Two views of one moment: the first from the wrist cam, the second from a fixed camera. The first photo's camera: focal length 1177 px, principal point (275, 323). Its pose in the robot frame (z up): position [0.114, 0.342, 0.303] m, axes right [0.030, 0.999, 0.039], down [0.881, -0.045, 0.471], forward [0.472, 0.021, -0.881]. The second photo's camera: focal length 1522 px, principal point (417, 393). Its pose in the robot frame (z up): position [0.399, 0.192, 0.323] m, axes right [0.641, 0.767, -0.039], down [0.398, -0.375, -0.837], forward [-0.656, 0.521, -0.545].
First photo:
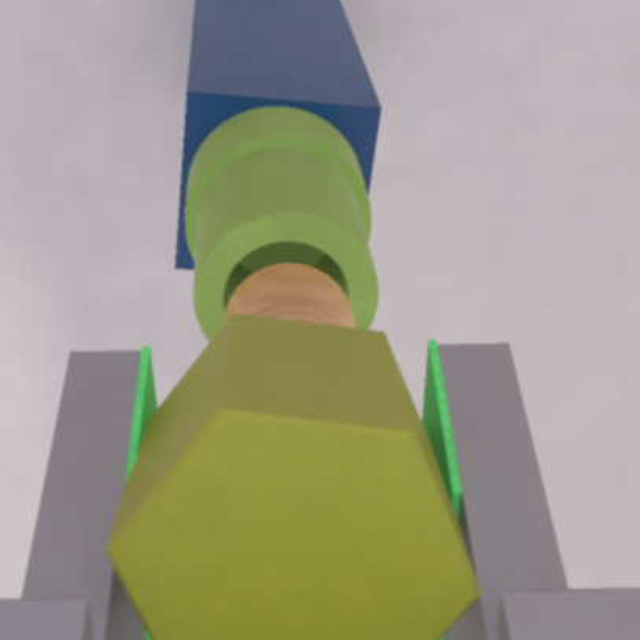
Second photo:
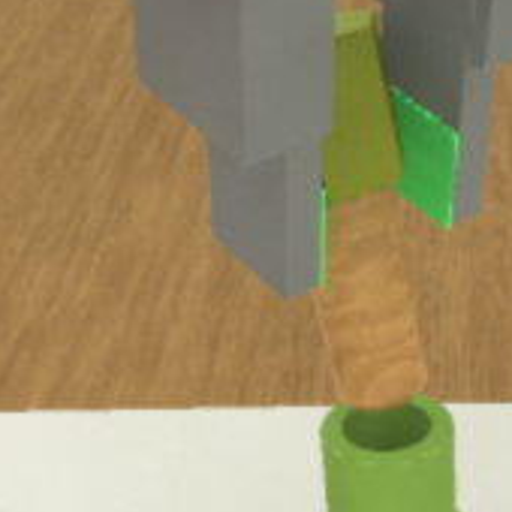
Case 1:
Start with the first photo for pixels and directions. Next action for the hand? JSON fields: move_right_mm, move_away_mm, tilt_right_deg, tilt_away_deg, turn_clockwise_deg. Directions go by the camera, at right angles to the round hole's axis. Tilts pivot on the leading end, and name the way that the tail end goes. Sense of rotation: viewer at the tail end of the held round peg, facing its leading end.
{"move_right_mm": 0.0, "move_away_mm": 0.0, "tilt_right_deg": 1, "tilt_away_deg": 12, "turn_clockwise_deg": 0}
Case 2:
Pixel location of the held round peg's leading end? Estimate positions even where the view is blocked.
(288, 322)
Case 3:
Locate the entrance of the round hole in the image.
(286, 298)
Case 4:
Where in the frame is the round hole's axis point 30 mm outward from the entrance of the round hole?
(297, 406)
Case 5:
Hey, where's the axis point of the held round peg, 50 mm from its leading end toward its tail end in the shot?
(291, 459)
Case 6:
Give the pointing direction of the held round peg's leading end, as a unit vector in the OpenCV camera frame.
[0.00, -0.28, 0.96]
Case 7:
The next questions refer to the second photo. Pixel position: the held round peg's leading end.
(384, 394)
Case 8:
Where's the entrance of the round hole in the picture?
(386, 425)
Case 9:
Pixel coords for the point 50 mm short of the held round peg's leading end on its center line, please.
(329, 159)
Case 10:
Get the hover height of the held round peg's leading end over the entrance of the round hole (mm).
7.5 mm
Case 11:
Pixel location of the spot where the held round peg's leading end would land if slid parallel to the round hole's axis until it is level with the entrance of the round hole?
(386, 425)
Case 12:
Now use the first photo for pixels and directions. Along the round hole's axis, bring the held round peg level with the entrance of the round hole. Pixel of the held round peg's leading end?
(286, 298)
